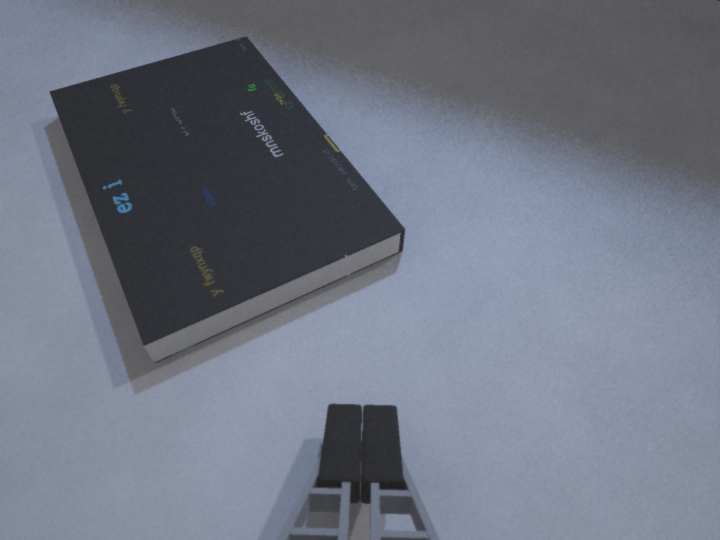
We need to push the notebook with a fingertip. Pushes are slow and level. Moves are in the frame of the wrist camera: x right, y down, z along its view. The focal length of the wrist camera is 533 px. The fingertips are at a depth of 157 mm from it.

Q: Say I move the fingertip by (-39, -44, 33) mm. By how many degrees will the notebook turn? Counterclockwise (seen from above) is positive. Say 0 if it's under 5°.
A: 0

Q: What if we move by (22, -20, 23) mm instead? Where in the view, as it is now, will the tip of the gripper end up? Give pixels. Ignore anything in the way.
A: (428, 337)
